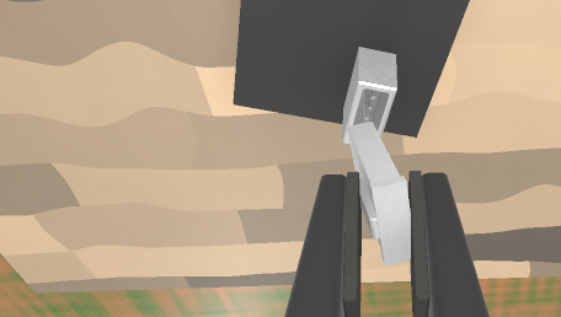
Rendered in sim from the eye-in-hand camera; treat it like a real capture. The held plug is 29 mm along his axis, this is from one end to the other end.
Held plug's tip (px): [365, 155]
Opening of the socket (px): [368, 118]
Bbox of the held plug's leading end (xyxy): [346, 120, 382, 187]
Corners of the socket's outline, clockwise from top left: [363, 88], [390, 93], [373, 145], [348, 140]
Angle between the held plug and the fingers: 21°
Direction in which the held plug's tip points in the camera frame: [-0.22, -0.52, 0.82]
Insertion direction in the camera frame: [-0.02, -0.77, 0.63]
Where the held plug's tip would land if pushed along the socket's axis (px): [365, 128]
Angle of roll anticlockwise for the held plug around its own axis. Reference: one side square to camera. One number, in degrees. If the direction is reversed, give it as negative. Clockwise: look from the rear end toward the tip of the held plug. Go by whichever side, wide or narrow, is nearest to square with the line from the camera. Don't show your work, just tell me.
-12
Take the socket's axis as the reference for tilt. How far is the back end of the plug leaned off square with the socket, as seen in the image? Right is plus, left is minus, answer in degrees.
11°
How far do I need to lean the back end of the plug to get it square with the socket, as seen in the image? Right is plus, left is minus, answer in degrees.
-11°
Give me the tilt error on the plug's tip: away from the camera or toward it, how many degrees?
Away from the camera, 18°
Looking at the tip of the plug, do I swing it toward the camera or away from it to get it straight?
Toward
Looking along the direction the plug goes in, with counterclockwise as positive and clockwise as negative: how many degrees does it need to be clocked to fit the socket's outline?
-20°
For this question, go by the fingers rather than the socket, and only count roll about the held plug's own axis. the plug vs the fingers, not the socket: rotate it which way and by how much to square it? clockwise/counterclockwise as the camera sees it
clockwise, 7°
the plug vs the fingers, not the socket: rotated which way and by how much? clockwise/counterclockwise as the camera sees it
counterclockwise, 7°
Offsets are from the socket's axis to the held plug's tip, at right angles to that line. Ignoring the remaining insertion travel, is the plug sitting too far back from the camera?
Yes.
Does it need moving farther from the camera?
No.
